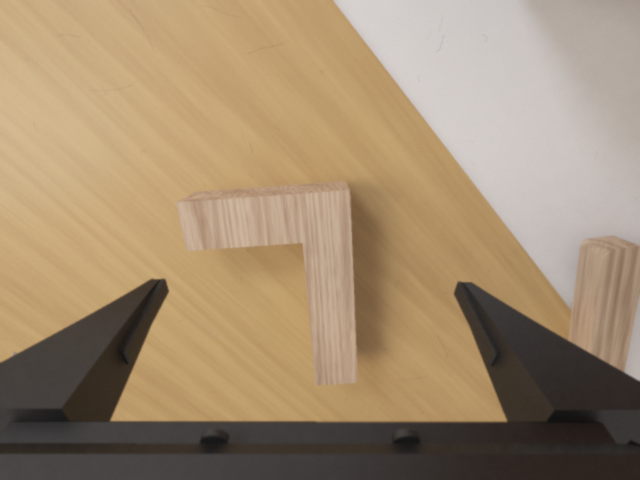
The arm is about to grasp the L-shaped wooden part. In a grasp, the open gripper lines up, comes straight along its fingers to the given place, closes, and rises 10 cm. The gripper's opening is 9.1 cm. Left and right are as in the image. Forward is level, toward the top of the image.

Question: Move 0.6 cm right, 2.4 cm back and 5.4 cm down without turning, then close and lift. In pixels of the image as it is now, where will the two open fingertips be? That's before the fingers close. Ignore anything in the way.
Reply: [232, 280] and [418, 282]

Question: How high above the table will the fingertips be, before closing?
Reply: 3.0 cm

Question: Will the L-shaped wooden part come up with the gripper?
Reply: No.

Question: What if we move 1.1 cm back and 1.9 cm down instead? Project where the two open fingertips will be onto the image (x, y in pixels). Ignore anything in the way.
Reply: [191, 288] and [430, 290]

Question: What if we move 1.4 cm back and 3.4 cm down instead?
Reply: [205, 278] and [420, 280]
